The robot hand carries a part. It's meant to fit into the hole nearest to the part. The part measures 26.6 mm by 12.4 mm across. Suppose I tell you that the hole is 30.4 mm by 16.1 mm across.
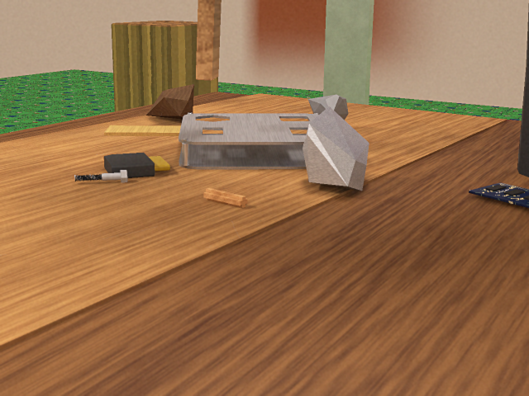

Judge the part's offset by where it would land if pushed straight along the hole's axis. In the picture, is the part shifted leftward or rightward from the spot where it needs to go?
It's shifted leftward.
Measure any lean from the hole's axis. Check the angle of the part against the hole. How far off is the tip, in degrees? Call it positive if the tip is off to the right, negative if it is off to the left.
-2°
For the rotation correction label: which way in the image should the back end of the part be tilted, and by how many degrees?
Left, 2°
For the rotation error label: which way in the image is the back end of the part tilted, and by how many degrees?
Right, 2°
